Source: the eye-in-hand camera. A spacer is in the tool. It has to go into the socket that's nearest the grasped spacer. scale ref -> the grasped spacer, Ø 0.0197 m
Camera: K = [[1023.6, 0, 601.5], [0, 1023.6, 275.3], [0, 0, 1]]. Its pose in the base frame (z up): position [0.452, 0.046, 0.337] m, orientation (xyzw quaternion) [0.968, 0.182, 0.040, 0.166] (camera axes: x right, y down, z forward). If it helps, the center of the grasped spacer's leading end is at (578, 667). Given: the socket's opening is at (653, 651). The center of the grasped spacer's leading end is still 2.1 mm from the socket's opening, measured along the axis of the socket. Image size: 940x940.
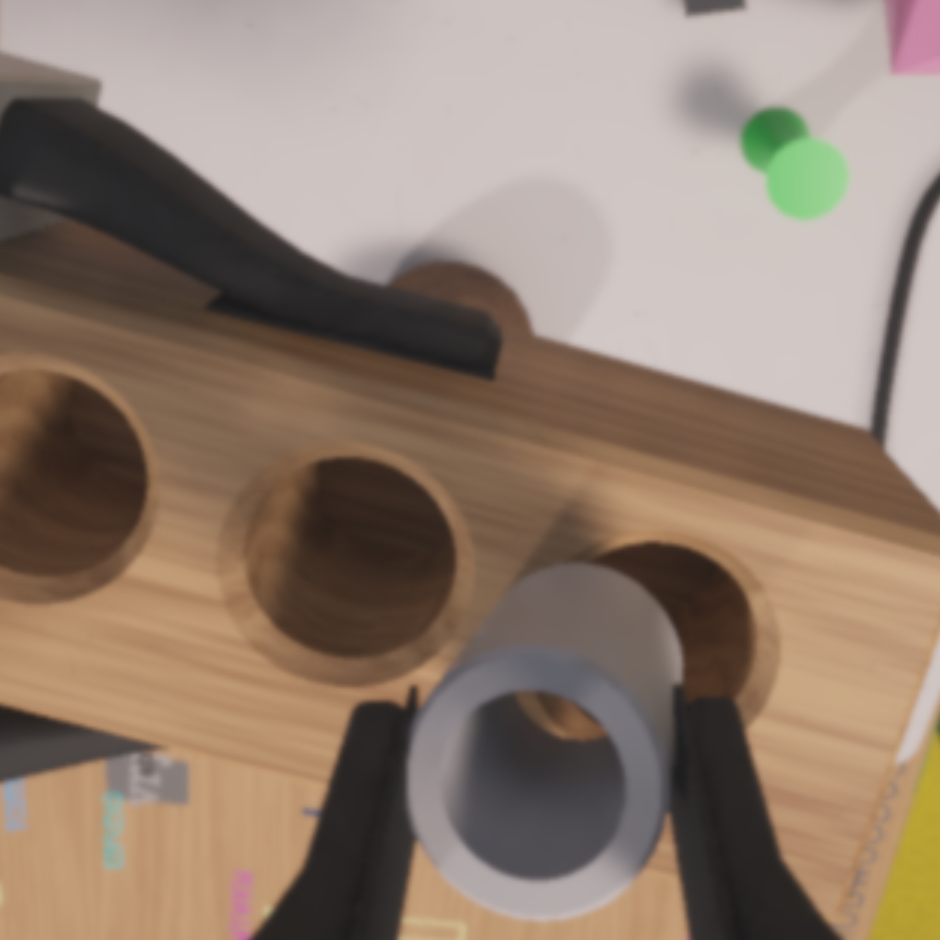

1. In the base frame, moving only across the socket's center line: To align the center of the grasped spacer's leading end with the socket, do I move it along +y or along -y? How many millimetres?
+y, 3.1 mm
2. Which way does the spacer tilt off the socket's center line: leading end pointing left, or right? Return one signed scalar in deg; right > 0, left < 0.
+7
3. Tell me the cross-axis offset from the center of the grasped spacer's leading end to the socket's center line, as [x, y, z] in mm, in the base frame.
[6.6, 3.1, 0.0]
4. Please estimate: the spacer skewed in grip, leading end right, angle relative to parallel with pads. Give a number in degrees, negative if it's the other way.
+10
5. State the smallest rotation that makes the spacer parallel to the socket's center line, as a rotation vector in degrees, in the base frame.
[6, 10, -1]
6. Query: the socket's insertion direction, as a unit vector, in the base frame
[0.09, -0.18, -0.98]
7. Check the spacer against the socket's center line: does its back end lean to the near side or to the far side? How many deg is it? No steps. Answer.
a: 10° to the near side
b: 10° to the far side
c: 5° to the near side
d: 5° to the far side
a
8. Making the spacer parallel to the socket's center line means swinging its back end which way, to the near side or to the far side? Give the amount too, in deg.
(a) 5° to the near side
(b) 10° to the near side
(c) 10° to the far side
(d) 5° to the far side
c
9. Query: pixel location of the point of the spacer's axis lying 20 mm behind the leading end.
(542, 760)
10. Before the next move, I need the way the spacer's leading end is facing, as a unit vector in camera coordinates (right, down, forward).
[0.12, 0.03, 0.99]
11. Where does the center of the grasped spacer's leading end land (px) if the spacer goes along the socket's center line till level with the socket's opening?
(579, 656)
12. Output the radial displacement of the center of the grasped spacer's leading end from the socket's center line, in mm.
7.2 mm
